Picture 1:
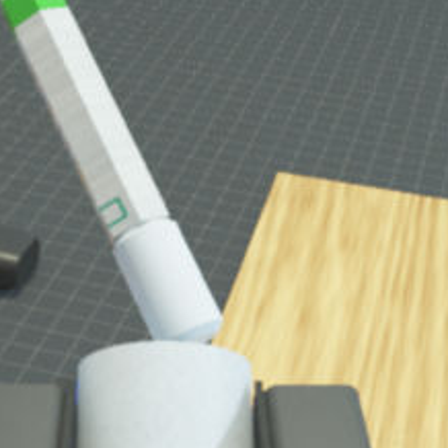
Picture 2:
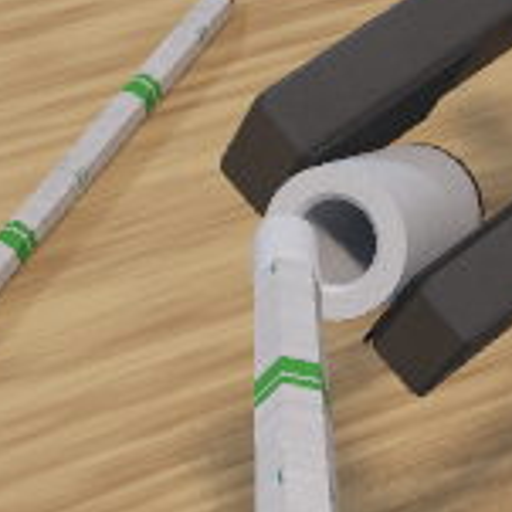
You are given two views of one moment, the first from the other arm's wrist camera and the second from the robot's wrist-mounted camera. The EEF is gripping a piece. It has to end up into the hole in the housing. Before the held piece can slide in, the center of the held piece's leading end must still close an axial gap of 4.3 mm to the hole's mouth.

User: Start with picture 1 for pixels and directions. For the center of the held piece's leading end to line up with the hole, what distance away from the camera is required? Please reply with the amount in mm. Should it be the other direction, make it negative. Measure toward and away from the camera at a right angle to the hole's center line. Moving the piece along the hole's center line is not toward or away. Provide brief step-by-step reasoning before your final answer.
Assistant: Picture 1: leading end at (194, 342), hole at (164, 370)
Picture 2: leading end at (285, 243), hole at (333, 243)
Let g be the gap along the axis, d the offset away from picture 1's camera, and s the offset to the right in picture 1
s ≈ 3.4 mm
In picture 1 it looks 3.1 mm out along the axis: 0.95 g - 0.31 d = 3.1
In picture 2 it looks 5.5 mm out along the axis: 0.38 g + 0.86 d + 0.34 s = 5.5
Solving: g = 4.3 mm, d = 3.2 mm
Answer: -3.2
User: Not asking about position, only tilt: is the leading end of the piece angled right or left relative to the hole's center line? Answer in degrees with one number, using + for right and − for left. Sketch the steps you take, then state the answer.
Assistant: Leading end at (194, 342)
30 mm back along its center line: (88, 121)
If it were straight, that would be at (191, 114)
The difference has a component of 102.0 px left
At about 8.14 px/mm, that's 102.0 / 8.14 = 12.5 mm
Its tail end leans asin(12.5 / 30) = 25° that way, so its leading end points right
Answer: 25
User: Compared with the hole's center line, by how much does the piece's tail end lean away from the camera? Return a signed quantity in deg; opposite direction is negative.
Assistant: -9
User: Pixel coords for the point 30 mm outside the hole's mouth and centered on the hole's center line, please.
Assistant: (163, 133)
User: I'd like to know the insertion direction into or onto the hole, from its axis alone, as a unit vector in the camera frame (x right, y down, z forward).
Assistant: [0.00, 0.91, -0.42]
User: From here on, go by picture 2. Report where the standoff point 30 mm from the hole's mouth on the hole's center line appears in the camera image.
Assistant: (236, 277)
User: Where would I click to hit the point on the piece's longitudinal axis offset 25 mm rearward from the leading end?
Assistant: (289, 320)
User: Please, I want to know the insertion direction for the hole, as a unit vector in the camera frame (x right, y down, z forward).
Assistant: [0.36, -0.25, 0.90]
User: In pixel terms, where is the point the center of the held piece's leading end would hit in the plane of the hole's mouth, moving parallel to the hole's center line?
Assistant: (298, 238)
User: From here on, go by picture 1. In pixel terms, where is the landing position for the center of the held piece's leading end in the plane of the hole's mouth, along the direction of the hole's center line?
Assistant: (194, 378)
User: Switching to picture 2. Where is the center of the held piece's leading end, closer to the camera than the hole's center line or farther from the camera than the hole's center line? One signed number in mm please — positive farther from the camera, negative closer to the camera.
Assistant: 4.2
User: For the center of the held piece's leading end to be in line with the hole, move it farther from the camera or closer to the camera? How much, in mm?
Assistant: 4.2 mm closer
